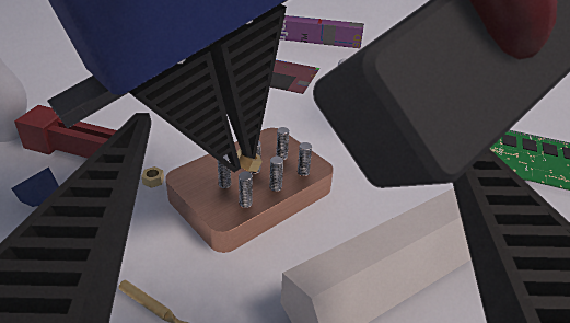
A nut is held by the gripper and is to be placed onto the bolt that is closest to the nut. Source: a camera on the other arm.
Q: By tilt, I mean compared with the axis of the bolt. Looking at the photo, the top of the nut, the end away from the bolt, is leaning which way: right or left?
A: right

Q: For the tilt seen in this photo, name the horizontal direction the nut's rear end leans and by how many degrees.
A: Right, 25°

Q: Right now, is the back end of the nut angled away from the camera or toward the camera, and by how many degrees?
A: Away from the camera, 16 degrees

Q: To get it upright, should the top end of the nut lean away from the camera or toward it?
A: toward

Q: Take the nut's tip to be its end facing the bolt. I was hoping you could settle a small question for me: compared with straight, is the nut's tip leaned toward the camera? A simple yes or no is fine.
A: Yes
